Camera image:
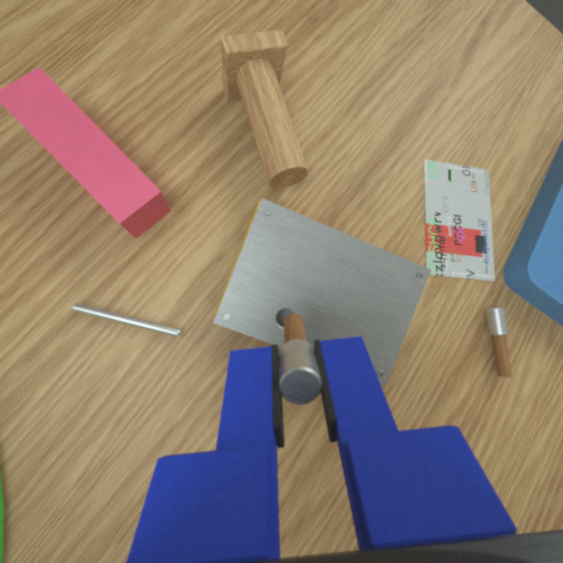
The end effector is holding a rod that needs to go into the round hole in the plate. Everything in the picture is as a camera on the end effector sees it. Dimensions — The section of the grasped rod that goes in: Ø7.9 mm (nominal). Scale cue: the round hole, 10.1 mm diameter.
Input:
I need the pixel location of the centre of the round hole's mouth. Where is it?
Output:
[285, 318]
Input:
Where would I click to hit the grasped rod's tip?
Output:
[293, 322]
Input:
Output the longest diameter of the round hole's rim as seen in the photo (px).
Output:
18 px
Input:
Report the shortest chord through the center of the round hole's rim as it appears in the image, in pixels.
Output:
18 px
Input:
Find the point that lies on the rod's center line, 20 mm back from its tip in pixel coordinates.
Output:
[295, 344]
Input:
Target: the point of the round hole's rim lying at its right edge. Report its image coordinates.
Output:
[294, 318]
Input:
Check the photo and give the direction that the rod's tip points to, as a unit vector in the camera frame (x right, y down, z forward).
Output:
[-0.01, -0.24, 0.97]
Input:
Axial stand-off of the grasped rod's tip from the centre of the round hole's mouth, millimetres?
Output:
Can't tell exactly from nearly end-on: about 34 to 51 mm. A look from the side would help.
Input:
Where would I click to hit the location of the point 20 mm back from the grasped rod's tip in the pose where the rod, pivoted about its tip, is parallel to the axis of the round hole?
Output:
[301, 333]
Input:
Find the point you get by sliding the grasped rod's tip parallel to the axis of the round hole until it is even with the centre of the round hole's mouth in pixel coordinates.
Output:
[283, 309]
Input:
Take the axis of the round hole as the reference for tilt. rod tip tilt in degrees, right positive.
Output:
5
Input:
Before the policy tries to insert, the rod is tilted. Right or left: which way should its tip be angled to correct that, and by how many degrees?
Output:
Left, 5 degrees
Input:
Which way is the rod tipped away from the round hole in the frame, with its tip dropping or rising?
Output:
rising
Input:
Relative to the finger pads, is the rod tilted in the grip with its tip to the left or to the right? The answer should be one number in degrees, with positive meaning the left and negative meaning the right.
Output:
0
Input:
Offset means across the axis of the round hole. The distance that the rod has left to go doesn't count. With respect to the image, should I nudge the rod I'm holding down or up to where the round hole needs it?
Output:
down
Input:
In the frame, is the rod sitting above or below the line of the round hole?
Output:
Above
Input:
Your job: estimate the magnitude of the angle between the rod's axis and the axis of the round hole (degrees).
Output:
12°
